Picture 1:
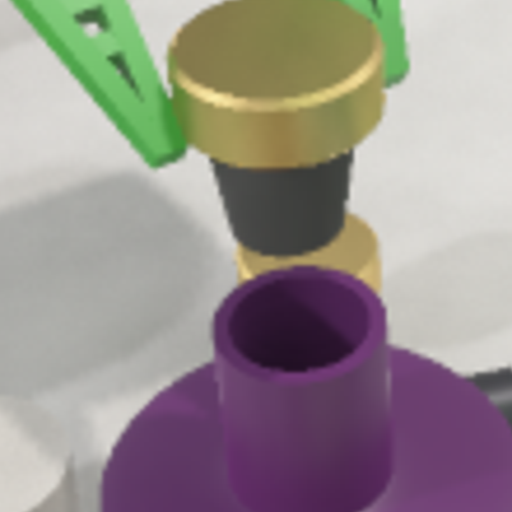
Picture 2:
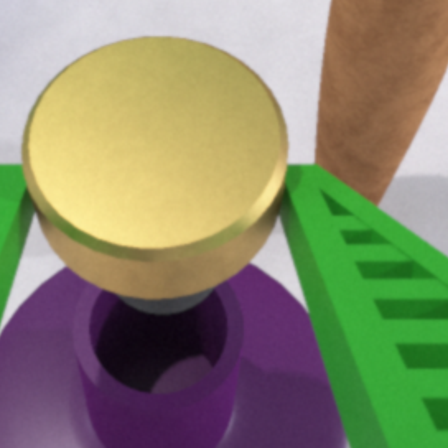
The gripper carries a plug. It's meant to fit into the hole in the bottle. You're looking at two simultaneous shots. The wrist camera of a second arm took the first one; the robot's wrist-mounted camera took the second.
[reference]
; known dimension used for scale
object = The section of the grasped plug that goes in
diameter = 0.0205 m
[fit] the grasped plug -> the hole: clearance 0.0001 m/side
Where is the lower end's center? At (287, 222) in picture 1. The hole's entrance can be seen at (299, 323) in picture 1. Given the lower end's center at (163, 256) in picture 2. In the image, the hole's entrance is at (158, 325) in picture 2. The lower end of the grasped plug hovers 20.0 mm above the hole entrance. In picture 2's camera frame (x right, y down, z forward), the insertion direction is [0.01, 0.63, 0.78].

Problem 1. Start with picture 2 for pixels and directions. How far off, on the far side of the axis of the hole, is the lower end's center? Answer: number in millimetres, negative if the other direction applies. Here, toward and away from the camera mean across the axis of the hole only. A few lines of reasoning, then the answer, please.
Picture 2: lower end at (163, 256), hole at (158, 325)
Picture 1: lower end at (287, 222), hole at (299, 323)
Let g be the gap along the axis, d the offset away from picture 2's camera, and s the offset to the right in picture 2
s ≈ 0.9 mm
In picture 2 it looks 8.8 mm out along the axis: 0.41 g + 0.91 d - 0.01 s = 8.8
In picture 1 it looks 14.2 mm out along the axis: 0.74 g - 0.61 d - 0.27 s = 14.2
Solving: g = 20.1 mm, d = 0.6 mm
Answer: +0.6

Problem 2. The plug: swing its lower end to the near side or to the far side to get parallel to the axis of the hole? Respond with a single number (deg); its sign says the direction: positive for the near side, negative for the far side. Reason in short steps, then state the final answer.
Lower end at (163, 256)
20 mm back along its center line: (157, 179)
If it were straight, that would be at (161, 173)
The difference has a component of 6.0 px to the near side
At about 7.29 px/mm, that's 6.0 / 7.29 = 0.8 mm
Its back end leans asin(0.8 / 20) = 2° that way, so its lower end points to the far side
Answer: +2

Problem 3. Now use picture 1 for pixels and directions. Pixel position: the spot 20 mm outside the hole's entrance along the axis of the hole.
(290, 217)

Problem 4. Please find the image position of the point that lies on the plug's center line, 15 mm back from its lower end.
(280, 134)

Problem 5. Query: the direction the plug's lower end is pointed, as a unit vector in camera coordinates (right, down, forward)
[0.01, 0.81, 0.59]

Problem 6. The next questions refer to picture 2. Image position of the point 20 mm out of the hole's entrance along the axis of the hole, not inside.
(156, 261)

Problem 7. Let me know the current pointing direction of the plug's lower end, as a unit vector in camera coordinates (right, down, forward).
[0.04, 0.59, 0.80]

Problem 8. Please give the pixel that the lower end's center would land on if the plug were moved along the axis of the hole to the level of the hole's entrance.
(164, 320)

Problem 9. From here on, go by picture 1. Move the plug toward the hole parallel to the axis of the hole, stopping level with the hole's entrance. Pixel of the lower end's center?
(296, 328)

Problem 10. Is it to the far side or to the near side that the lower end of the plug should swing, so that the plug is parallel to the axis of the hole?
Far side
